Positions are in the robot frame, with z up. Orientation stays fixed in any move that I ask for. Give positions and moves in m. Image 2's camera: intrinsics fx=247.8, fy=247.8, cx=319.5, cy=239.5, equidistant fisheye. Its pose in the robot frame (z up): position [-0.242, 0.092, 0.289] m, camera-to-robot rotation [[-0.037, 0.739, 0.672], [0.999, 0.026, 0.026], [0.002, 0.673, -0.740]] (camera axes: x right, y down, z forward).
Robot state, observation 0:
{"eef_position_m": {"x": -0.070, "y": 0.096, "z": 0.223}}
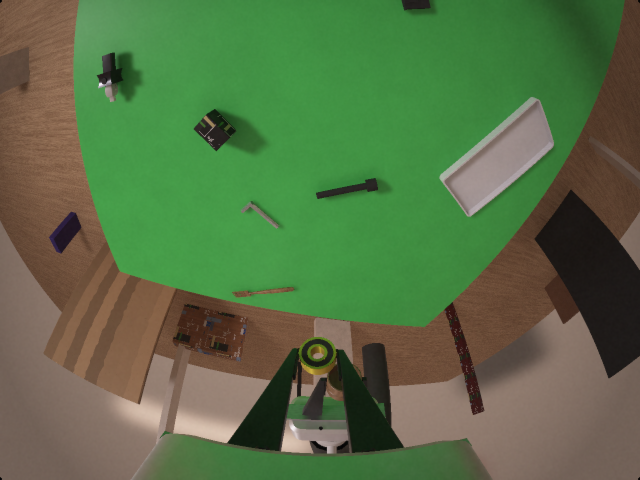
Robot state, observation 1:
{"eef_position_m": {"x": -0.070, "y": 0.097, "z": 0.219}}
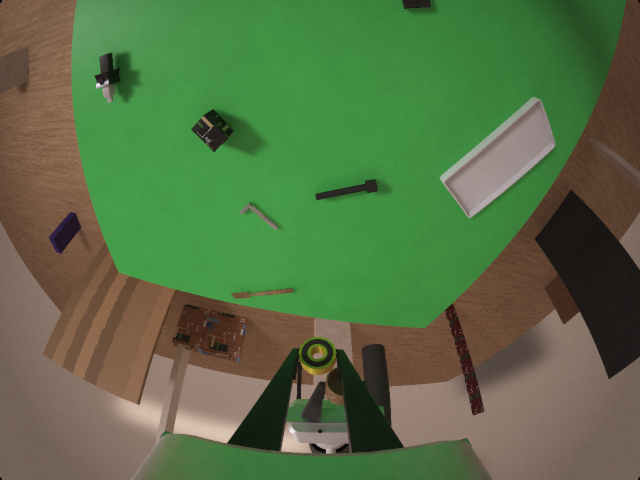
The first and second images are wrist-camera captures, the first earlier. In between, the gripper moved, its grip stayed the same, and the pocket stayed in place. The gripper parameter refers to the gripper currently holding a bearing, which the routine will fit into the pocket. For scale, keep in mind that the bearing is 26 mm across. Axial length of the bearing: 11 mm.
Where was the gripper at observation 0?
{"x": -0.070, "y": 0.096, "z": 0.223}
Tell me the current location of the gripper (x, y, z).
{"x": -0.070, "y": 0.097, "z": 0.219}
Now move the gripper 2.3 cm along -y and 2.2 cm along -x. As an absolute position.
{"x": -0.092, "y": 0.074, "z": 0.219}
